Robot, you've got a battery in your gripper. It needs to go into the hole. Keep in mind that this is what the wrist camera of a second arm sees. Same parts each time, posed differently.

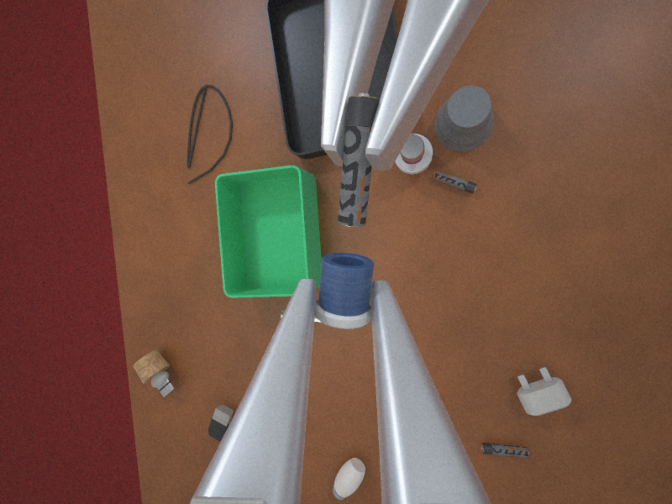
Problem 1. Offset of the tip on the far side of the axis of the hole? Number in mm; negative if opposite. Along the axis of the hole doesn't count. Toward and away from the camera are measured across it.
0.0
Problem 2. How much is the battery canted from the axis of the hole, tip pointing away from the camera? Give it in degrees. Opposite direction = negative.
0.0
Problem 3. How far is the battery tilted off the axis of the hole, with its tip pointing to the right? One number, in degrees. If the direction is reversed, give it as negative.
0.0
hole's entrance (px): (348, 260)

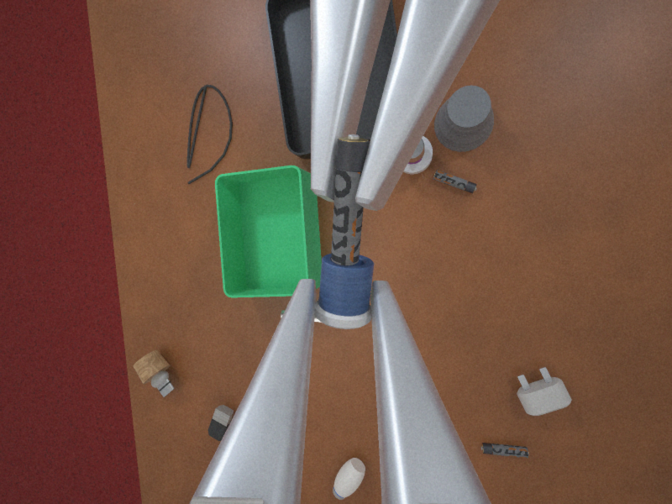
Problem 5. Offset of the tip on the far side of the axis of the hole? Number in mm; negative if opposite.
-3.1
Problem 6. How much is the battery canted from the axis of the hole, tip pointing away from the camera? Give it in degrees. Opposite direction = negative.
9.0
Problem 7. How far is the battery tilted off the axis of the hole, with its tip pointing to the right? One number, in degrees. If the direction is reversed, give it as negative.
1.2
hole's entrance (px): (348, 260)

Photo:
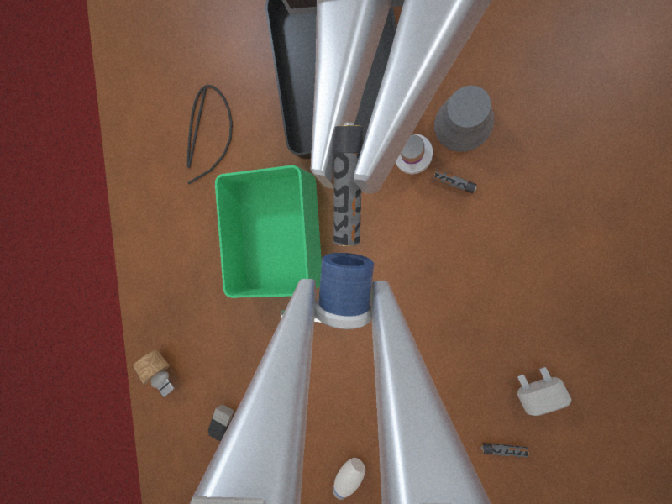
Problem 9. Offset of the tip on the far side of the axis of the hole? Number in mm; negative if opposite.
5.0
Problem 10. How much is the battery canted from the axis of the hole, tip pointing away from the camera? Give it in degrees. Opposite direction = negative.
-1.7
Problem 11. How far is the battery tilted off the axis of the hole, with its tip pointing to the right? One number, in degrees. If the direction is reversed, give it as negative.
4.3
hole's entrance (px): (348, 260)

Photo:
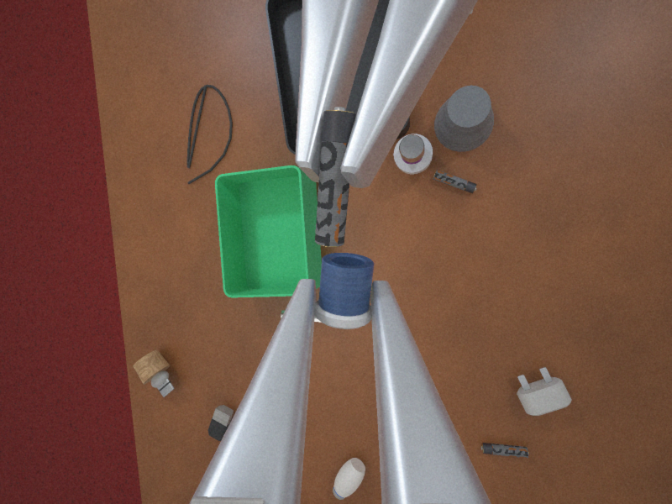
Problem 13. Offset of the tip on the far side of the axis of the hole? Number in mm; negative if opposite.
-8.7
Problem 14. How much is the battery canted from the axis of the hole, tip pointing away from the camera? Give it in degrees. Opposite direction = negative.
0.0
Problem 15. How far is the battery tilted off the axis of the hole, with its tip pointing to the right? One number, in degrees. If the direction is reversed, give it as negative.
0.0
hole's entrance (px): (348, 260)
